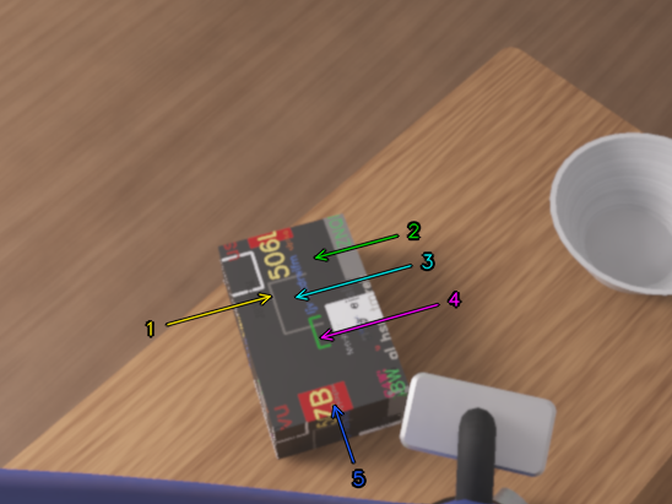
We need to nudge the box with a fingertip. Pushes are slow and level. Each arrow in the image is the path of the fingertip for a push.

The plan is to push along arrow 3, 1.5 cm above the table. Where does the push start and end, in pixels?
From (410, 265) to (296, 297)

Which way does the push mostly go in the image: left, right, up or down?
left

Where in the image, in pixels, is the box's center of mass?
(311, 332)

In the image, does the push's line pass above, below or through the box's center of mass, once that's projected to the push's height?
Above it

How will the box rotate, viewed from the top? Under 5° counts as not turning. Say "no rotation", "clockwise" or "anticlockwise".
anticlockwise
